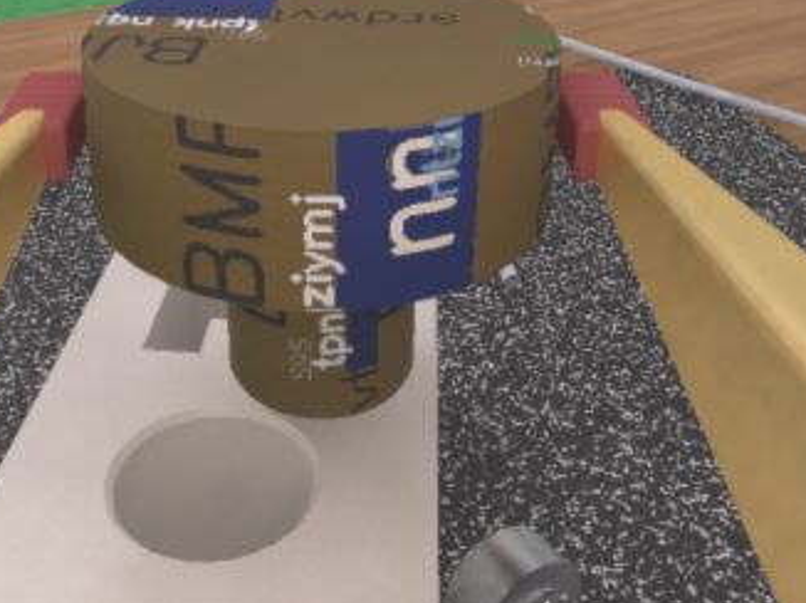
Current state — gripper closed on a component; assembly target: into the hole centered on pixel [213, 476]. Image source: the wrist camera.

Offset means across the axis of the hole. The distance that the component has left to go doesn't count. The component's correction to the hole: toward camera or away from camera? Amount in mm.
Toward camera, 13.8 mm.
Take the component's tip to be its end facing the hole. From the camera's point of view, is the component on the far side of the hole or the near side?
The far side
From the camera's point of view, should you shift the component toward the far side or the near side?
The near side
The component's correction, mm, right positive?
-14.5 mm
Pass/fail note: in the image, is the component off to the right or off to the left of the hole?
Off to the right
